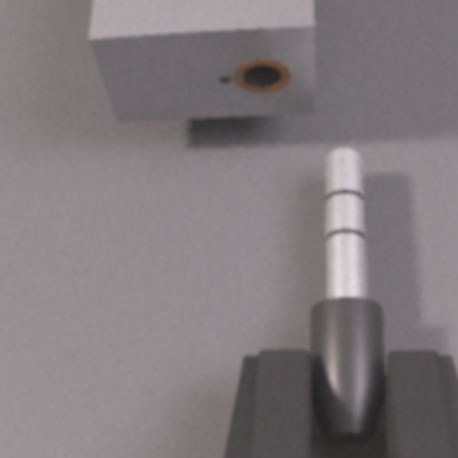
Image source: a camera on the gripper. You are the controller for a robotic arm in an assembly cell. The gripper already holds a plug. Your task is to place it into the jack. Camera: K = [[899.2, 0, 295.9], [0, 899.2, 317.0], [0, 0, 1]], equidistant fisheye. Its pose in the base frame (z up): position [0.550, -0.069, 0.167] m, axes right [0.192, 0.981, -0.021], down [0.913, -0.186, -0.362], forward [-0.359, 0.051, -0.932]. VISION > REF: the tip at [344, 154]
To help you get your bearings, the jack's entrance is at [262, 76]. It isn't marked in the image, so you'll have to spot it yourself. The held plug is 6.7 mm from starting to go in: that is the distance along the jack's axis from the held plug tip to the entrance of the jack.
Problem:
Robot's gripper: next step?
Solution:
Tilt the plug's tail end 2° right, pivoting on its tip. Move the plug 13.3 mm left and 15.0 mm towards the camera. Then slide it straight in.
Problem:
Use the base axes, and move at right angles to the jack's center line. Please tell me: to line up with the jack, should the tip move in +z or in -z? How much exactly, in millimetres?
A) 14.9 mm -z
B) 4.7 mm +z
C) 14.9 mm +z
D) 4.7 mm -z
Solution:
C
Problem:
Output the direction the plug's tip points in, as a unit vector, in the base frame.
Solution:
[-0.98, 0.20, -0.03]
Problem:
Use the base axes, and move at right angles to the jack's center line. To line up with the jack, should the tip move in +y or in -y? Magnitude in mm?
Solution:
13.3 mm -y
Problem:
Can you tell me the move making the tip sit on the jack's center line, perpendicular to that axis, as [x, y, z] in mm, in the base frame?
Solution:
[-2.2, -13.3, 14.9]
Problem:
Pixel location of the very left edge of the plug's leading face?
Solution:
[331, 154]
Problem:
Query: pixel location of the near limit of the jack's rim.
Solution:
[261, 64]
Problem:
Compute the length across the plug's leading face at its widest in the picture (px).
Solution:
25
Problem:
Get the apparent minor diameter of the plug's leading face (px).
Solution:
14
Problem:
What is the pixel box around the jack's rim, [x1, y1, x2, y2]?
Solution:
[242, 64, 282, 88]
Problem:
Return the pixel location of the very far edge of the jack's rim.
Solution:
[263, 88]
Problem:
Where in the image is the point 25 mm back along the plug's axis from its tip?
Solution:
[346, 283]
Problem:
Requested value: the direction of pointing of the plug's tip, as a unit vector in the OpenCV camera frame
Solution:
[0.01, -0.92, 0.39]
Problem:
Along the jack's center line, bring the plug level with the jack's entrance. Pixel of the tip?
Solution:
[341, 123]
